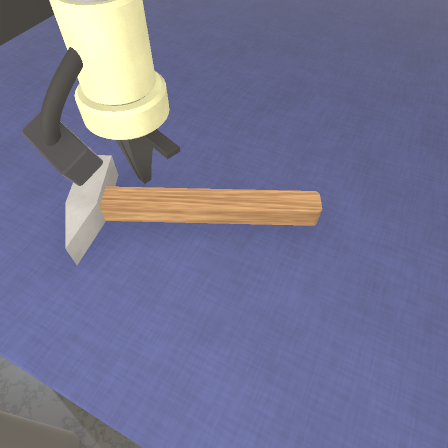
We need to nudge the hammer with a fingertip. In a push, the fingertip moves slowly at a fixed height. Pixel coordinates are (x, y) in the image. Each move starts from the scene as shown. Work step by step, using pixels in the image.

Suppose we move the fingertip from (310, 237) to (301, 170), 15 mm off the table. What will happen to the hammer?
Center of mass: (104, 198)
Looking along the push, its line passes 210 mm right of the center of mass.
Pushing on the right turns it counterclockwise.
Answer: It slides, and turns counterclockwise by about 20° (seen from above).

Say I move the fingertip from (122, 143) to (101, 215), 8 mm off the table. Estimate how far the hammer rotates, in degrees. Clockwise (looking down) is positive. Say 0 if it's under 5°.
Center of mass: (104, 198)
The line of the push goes through the center of mass.
That leaves almost no lever to turn it.
Answer: 0

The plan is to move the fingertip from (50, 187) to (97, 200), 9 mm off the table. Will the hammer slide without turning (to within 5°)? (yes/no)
Center of mass: (104, 198)
The line of the push goes through the center of mass.
That leaves almost no lever to turn it.
Answer: yes
